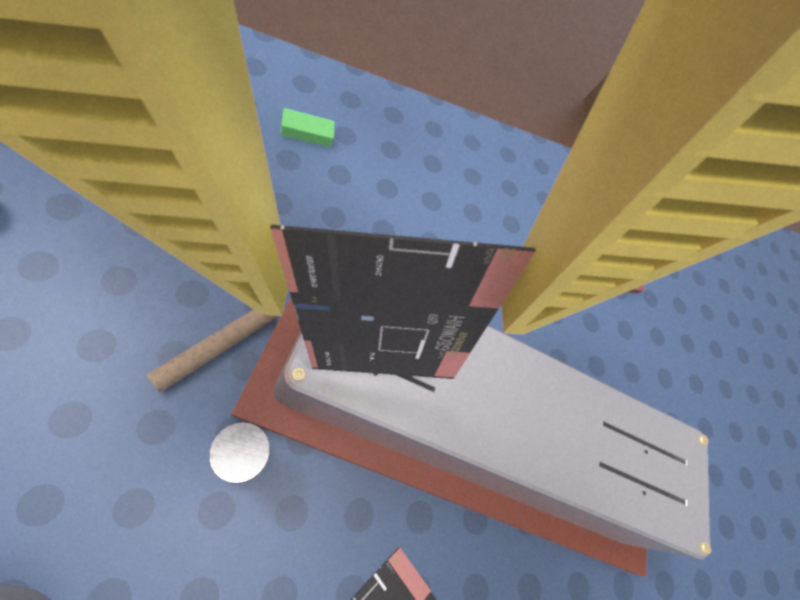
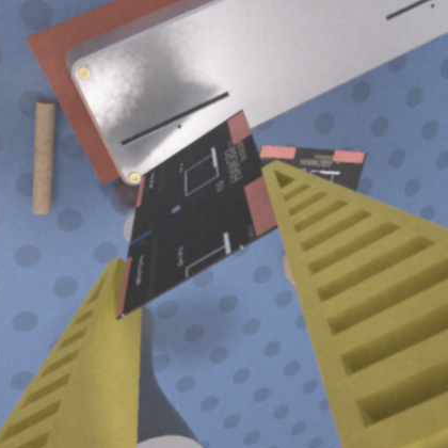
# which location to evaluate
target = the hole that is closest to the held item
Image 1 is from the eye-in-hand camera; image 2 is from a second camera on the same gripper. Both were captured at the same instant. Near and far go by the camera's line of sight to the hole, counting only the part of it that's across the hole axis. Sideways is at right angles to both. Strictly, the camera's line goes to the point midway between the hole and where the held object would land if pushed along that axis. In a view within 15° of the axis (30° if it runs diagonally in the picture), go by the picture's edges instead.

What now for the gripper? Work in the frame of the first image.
Tilt the held item's back end 15° down in the image and 9° away from the camera, pivoting on its tip. Roll it 15° clockwise, as seen from its back end. Shift the held item 4.1 mm up in the image and 6.5 mm away from the camera. Then guide it straight in.
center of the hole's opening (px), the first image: (378,364)
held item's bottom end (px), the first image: (383,373)
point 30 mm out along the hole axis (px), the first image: (404,347)
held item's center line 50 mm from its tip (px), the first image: (392,315)
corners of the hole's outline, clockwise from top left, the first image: (320,335), (435,387), (434,392), (317,339)
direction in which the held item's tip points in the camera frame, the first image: [-0.08, 0.47, 0.88]
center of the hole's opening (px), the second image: (176,118)
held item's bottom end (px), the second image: (191,143)
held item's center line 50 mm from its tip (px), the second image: (193,202)
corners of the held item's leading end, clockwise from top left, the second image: (144,173), (239,110), (240,112), (145,174)
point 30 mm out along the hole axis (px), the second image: (196,137)
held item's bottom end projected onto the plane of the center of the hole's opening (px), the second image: (180,133)
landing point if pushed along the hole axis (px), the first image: (371,380)
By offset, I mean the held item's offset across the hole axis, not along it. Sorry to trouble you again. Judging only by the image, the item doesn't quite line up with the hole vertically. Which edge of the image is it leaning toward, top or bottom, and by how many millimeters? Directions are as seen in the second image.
Bottom, 7.4 mm
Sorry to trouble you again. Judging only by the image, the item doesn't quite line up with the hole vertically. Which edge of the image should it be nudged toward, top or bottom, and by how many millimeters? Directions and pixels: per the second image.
Top, 7.4 mm
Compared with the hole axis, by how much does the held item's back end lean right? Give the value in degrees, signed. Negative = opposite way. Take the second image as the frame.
-17
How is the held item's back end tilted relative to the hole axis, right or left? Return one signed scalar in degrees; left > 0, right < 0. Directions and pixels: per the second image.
+17
